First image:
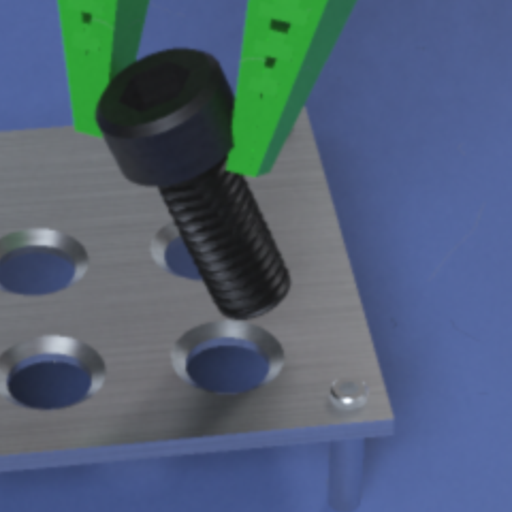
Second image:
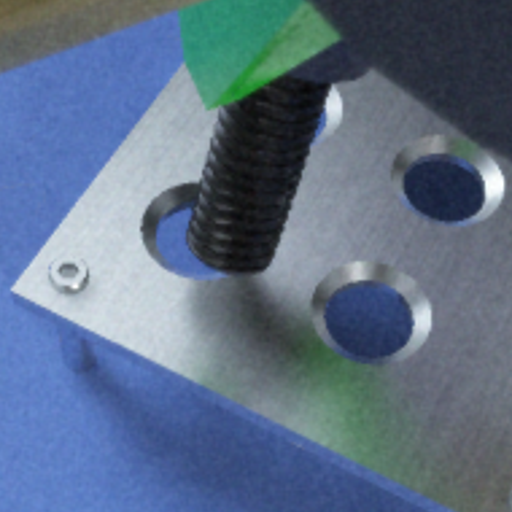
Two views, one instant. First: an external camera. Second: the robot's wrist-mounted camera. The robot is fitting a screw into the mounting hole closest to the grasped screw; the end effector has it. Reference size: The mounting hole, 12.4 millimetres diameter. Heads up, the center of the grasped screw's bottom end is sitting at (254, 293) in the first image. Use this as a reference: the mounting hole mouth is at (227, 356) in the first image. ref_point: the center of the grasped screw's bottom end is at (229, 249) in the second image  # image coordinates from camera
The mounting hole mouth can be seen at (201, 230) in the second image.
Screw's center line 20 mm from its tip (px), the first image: (205, 191)
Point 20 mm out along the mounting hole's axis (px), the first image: (227, 247)
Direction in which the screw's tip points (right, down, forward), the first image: [0.36, 0.68, 0.64]
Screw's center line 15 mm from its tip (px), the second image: (259, 148)
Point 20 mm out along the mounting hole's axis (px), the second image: (206, 125)
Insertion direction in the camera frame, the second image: [-0.09, 0.40, 0.91]
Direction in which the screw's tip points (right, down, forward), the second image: [-0.27, 0.64, 0.72]
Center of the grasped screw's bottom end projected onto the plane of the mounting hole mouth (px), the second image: (226, 276)
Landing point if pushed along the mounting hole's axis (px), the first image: (254, 324)
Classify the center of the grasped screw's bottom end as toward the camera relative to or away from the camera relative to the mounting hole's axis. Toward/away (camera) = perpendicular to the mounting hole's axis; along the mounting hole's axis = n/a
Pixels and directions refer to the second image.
Toward
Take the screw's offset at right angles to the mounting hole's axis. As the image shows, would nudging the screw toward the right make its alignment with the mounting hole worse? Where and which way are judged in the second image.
Yes
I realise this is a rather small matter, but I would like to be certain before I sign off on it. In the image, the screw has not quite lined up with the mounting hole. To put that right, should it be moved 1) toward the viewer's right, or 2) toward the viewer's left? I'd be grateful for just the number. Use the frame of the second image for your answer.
2
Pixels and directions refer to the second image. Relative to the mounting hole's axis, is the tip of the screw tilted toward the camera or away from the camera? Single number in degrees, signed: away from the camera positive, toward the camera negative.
-18.1
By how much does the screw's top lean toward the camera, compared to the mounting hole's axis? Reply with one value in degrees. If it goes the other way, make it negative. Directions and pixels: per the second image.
-18.1
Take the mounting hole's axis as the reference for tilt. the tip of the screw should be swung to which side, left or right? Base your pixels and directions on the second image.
right
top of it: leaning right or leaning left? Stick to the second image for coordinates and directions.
right
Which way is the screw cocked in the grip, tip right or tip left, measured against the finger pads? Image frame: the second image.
Left
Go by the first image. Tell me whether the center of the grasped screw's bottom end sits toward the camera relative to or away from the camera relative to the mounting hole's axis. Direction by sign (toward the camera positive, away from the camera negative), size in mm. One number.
-7
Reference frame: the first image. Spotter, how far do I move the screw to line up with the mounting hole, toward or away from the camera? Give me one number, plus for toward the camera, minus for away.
+7 mm
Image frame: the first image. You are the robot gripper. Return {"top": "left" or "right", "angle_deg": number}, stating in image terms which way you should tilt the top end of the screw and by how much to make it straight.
{"top": "right", "angle_deg": 20.7}
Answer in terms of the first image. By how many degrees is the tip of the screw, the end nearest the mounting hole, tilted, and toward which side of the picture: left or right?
20.7° to the right
